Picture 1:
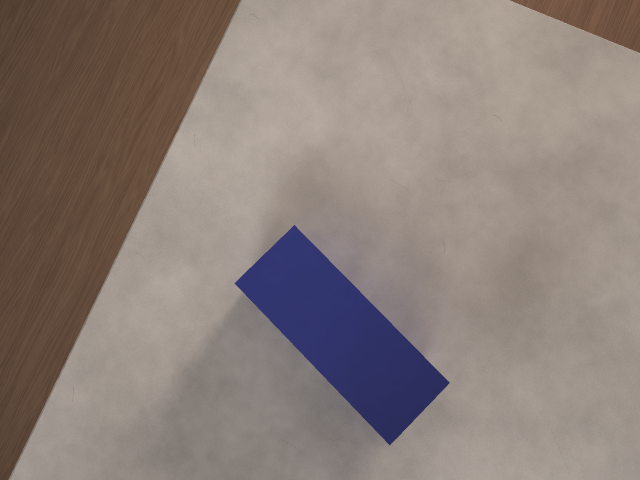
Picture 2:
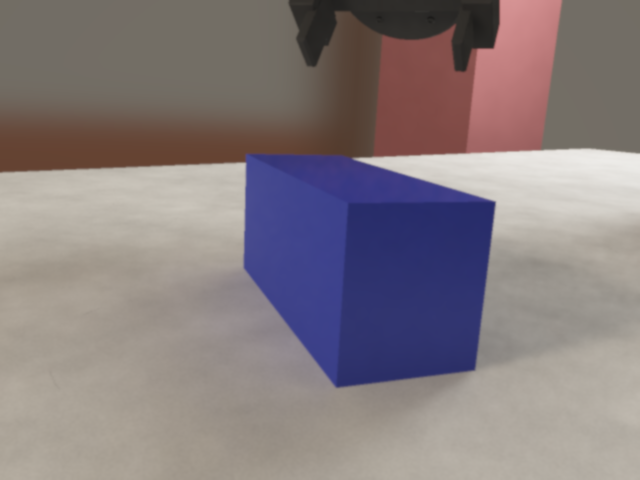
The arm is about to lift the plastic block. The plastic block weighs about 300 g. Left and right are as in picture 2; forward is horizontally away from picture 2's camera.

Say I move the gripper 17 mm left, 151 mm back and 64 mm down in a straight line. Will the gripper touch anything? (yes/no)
yes
